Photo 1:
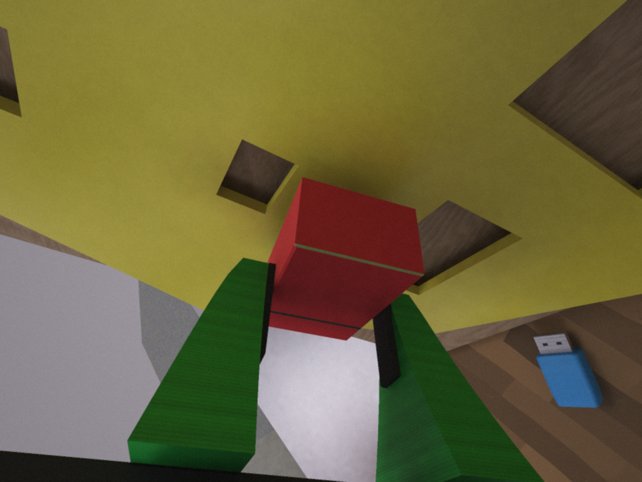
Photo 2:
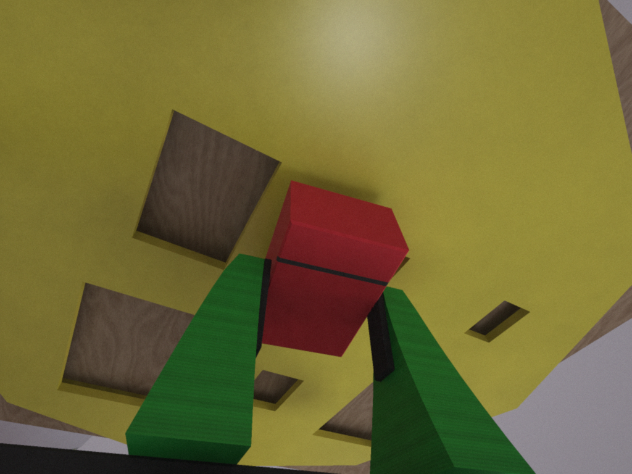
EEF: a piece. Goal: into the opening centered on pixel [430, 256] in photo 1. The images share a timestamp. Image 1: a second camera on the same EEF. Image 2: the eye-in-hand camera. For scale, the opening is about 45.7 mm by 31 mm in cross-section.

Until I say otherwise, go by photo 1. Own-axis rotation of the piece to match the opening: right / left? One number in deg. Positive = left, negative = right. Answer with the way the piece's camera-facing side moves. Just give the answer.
-11

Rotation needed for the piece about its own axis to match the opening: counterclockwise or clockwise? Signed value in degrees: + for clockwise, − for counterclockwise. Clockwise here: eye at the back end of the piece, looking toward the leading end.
11

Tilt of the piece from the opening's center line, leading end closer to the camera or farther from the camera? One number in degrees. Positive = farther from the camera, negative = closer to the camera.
-1

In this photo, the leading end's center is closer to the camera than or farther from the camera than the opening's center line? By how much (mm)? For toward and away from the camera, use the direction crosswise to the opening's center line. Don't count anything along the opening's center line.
21.1 mm closer

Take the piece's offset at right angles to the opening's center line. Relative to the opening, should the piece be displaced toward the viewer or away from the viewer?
Away from the viewer
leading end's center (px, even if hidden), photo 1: (329, 241)
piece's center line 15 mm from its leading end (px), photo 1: (327, 286)
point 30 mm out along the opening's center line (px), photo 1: (443, 342)
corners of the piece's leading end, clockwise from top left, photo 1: (304, 177), (412, 208), (346, 284), (266, 266)
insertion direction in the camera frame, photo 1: [0.07, -0.81, 0.59]
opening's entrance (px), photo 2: (202, 202)
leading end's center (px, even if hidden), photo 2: (316, 253)
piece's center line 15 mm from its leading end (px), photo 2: (319, 287)
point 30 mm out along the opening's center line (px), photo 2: (176, 268)
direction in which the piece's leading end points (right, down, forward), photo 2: [-0.04, -0.60, 0.80]
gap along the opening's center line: 7.4 mm
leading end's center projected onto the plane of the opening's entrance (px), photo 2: (315, 239)
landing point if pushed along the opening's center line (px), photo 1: (330, 222)

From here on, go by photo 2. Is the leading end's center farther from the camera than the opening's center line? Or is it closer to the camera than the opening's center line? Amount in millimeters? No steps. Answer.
8.9 mm farther

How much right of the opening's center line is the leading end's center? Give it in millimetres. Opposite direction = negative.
36.5

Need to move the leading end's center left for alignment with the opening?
yes
